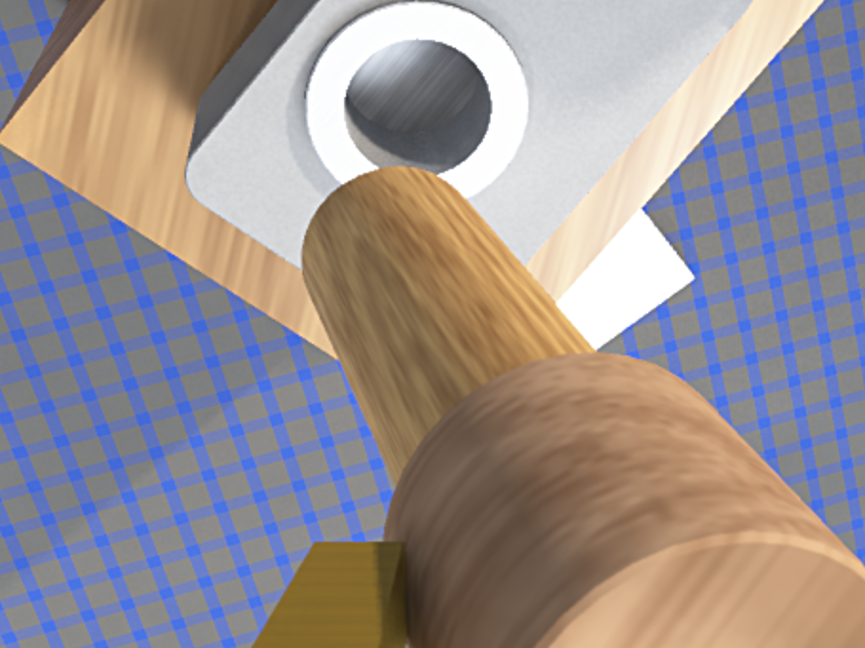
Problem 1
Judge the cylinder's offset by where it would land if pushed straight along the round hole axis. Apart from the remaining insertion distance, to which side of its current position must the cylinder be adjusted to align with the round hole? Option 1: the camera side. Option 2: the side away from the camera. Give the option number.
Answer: 2

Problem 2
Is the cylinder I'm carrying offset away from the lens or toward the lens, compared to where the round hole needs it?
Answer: It's offset toward the lens.

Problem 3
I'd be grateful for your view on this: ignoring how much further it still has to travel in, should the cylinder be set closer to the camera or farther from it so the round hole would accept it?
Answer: farther

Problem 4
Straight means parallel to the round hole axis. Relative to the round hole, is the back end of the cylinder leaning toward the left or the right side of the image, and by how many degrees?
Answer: Toward the right side, 9.5 degrees

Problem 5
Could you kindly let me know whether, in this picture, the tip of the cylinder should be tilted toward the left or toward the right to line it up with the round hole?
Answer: The tip should be tilted toward the right.

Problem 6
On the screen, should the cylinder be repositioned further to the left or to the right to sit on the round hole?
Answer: It should be repositioned further to the right.

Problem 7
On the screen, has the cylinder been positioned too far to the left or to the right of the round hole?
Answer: It has been positioned too far to the left.

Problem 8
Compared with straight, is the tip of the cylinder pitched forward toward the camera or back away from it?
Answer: The tip is pitched back away from the camera.
